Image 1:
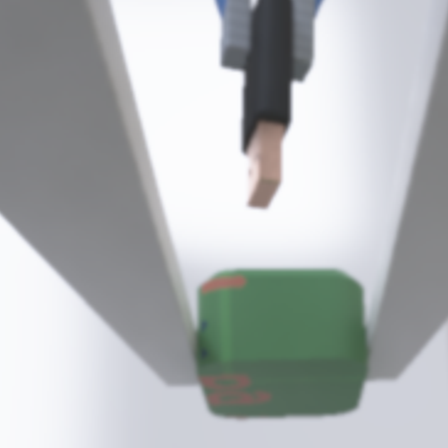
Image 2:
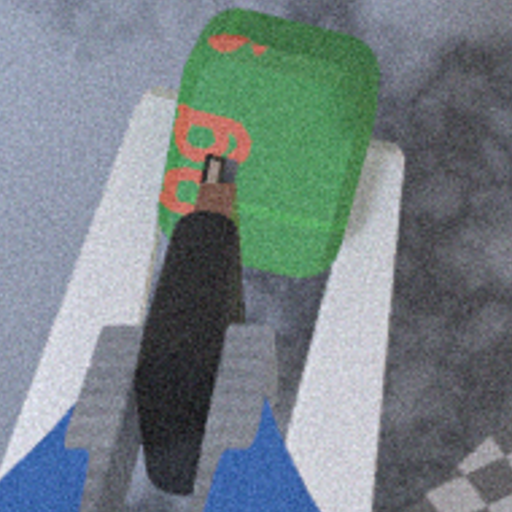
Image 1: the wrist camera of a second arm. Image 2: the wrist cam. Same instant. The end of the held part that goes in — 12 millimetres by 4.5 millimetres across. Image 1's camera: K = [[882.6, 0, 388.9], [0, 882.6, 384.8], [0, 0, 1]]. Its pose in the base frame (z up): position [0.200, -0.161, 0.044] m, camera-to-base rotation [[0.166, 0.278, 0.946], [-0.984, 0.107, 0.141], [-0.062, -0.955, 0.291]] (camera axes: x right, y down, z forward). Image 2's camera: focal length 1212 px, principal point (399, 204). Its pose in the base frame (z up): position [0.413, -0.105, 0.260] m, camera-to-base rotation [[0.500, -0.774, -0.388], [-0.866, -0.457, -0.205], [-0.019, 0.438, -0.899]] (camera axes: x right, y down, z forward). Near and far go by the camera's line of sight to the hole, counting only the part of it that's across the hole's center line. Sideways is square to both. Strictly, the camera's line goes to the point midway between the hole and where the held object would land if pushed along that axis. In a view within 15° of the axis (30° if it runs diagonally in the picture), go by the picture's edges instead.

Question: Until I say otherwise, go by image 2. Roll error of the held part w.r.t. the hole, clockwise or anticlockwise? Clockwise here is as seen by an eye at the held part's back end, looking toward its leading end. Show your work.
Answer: Across its leading end, its midline runs from (203, 225) to (240, 225)
Matched to the hole, that would run from (203, 221) to (239, 229)
So it's rolled about 14° anticlockwise
Answer: Anticlockwise
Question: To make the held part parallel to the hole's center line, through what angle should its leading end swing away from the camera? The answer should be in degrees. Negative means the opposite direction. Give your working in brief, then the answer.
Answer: If it were straight, the held part would be seen about 28° from end-on
It's seen about 30° from end-on
Its back end leans 30 - 28 = 2° further from the camera, so its leading end points nearer to the camera
Answer: 2
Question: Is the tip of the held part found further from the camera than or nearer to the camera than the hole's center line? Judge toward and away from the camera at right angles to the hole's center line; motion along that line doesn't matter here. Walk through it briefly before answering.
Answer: Image 2: leading end at (221, 225), hole at (214, 194)
Image 1: leading end at (263, 196), hole at (247, 291)
Let g be the gap along the axis, d the offset away from image 2's camera, and s the offset to the right in image 2
s ≈ 2.2 mm
In image 2 it looks 3.3 mm out along the axis: 0.46 g + 0.89 d - 0.01 s = 3.3
In image 1 it looks 17.7 mm out along the axis: 0.92 g + 0.39 d + 0.06 s = 17.7
Solving: g = 22.4 mm, d = -7.9 mm
Answer: Nearer
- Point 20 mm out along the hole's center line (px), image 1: (245, 187)
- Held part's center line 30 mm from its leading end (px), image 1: (267, 56)
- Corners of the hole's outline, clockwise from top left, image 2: (206, 152), (239, 160), (223, 235), (190, 228)
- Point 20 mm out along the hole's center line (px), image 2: (190, 262)
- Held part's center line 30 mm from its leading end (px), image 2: (189, 371)
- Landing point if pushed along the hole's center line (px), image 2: (245, 152)
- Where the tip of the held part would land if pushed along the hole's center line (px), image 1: (266, 308)
